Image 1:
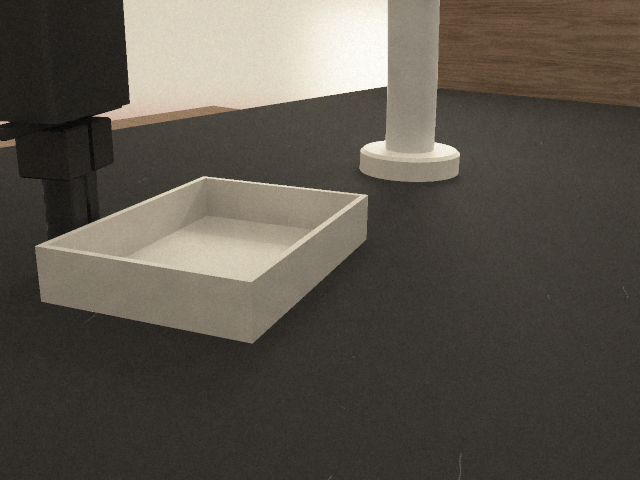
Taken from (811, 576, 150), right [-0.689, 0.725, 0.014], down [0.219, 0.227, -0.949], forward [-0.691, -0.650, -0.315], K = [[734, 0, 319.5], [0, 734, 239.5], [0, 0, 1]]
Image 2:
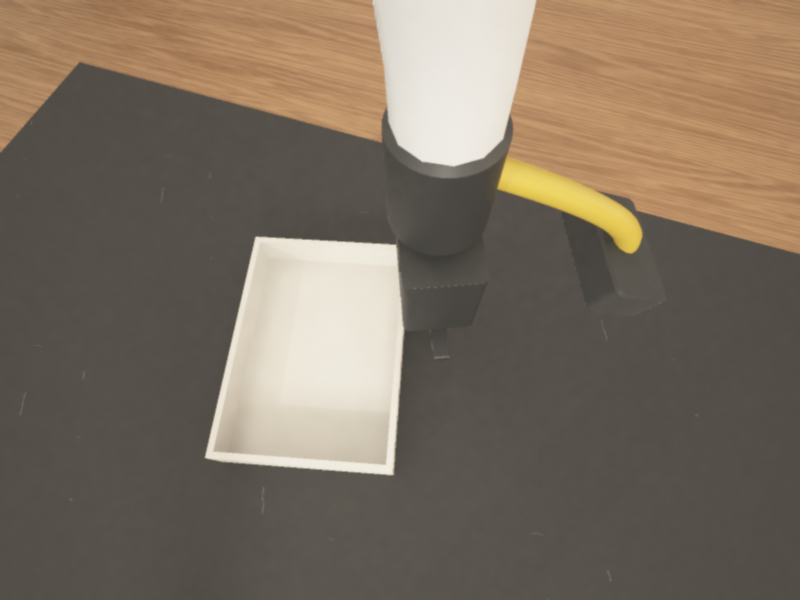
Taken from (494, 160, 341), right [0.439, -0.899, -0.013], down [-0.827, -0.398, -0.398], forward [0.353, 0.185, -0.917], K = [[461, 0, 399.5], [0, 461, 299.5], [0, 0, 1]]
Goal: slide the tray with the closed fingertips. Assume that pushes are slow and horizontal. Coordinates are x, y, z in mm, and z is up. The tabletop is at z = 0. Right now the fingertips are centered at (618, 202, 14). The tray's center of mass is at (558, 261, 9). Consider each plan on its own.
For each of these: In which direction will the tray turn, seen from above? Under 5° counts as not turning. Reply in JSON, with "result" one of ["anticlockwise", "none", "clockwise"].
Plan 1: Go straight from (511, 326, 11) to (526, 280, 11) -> {"result": "anticlockwise"}
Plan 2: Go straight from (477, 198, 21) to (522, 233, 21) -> {"result": "none"}
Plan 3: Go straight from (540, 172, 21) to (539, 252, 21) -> {"result": "clockwise"}
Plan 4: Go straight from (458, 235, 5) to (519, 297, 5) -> {"result": "clockwise"}
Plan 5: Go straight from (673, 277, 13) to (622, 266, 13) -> {"result": "none"}
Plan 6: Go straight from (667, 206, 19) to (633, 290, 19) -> {"result": "anticlockwise"}
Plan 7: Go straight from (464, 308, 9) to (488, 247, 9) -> {"result": "anticlockwise"}
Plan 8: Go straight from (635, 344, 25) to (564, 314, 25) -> {"result": "anticlockwise"}
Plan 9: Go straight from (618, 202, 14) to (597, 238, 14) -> {"result": "anticlockwise"}
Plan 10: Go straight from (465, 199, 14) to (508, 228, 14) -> {"result": "none"}
